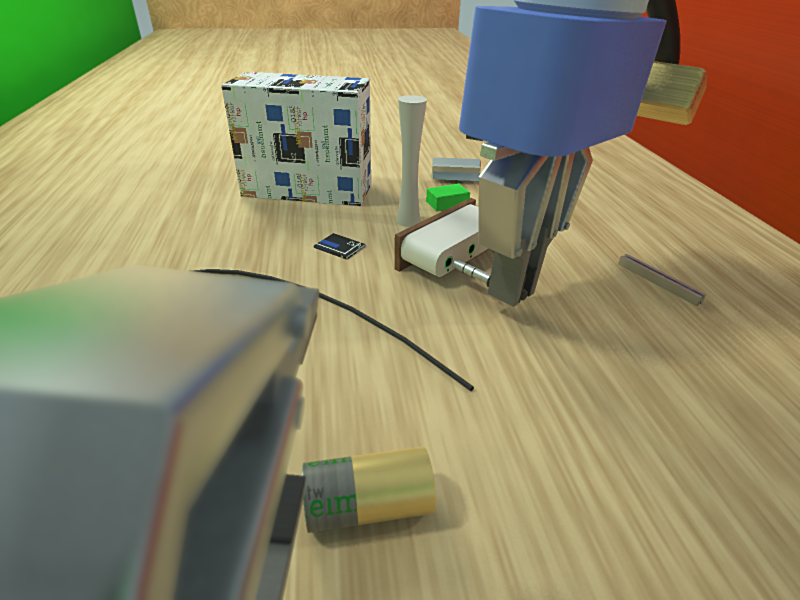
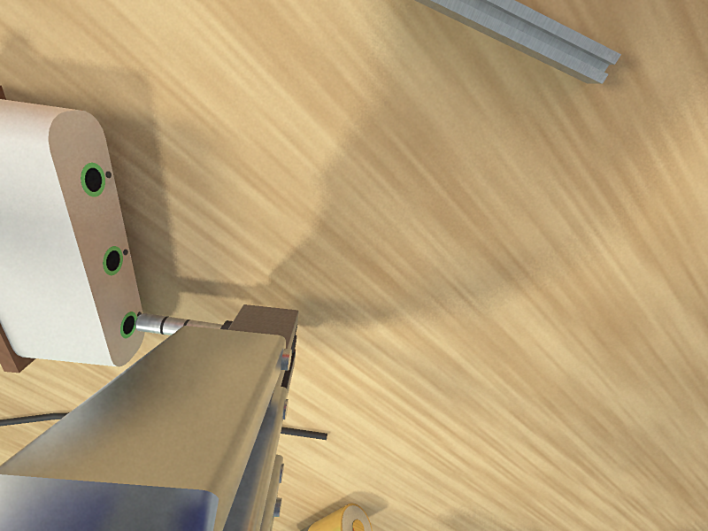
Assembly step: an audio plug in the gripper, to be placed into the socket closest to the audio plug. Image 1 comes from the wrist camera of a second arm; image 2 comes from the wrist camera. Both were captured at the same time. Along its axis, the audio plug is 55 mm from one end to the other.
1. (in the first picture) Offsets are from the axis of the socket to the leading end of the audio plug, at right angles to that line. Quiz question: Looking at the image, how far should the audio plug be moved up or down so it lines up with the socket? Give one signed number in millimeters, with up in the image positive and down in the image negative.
-1 mm

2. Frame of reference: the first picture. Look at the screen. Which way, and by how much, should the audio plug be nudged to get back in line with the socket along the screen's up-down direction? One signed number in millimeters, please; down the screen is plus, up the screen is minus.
+1 mm

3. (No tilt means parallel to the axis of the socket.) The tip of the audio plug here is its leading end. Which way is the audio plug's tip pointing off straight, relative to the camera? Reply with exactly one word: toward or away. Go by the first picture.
away

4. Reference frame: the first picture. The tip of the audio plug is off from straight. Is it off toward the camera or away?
away

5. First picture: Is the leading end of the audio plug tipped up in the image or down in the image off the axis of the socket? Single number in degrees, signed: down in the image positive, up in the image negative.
0.4

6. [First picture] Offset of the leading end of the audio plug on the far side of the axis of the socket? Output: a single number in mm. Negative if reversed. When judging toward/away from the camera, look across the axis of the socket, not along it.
2

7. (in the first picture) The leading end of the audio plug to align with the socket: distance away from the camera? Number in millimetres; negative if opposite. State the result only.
-2
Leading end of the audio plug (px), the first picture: (454, 263)
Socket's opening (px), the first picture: (448, 262)
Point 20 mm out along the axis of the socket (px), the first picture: (472, 273)
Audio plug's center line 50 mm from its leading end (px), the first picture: (517, 292)
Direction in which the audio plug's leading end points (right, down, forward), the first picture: [-0.71, -0.40, 0.58]
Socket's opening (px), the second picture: (128, 324)
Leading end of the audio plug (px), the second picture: (139, 321)
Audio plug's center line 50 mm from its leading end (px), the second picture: (280, 341)
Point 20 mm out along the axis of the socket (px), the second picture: (186, 331)
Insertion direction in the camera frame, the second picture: [-0.99, -0.12, -0.05]
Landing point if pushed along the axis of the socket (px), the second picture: (127, 320)
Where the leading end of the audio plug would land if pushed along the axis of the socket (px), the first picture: (450, 261)
